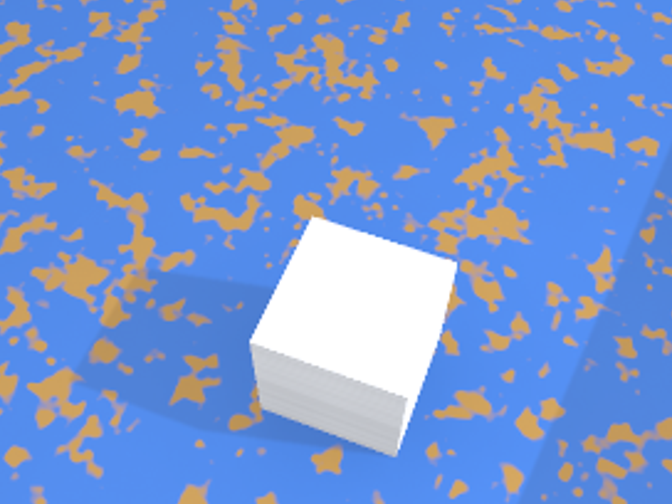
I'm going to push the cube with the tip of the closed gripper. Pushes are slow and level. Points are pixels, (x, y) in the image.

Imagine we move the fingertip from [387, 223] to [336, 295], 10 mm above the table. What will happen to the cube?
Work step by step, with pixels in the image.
In the image, it goes mostly down.
The center of mass is at [354, 338]. Projected to the push's height, it's at [354, 351].
The push's line passes left of the center of mass.
Pushing down, left of the center of mass, turns it counterclockwise.
Answer: It slides, and turns counterclockwise by about 15° (seen from above).
